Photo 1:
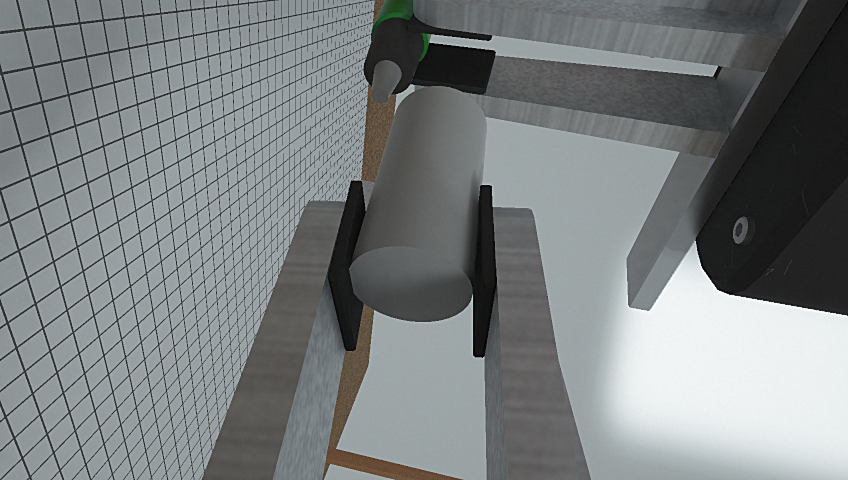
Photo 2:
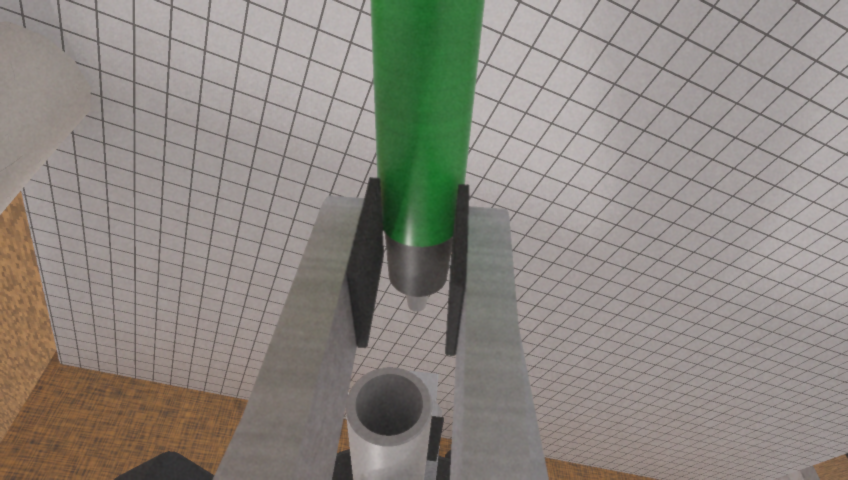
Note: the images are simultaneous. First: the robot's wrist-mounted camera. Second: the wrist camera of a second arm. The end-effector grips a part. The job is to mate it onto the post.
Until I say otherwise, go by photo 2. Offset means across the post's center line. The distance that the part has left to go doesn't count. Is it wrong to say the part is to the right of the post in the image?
Yes
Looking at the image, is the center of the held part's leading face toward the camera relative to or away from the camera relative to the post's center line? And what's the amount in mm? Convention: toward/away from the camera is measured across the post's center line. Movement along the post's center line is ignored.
toward, 11.5 mm
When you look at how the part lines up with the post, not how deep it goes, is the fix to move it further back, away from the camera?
Yes
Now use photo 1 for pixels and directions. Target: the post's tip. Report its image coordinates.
[379, 95]
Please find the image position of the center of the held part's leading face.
[440, 126]
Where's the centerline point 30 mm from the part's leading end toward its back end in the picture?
[409, 286]
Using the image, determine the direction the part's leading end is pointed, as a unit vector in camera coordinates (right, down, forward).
[0.14, -0.75, 0.65]
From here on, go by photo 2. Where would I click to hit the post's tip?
[416, 304]
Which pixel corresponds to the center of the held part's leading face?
[389, 403]
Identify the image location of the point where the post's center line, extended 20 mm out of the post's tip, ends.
[414, 371]
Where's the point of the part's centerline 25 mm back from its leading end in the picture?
[389, 469]
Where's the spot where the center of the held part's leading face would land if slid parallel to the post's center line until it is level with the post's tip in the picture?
[388, 365]
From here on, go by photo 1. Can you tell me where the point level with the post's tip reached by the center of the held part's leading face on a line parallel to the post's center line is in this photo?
[449, 85]
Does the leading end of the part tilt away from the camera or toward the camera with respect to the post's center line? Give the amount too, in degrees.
away, 1°
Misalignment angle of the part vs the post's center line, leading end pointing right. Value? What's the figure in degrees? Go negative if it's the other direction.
-1
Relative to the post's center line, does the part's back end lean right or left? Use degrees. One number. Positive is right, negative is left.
1
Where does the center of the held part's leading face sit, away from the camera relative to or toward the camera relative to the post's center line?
toward
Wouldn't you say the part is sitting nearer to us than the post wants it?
Yes
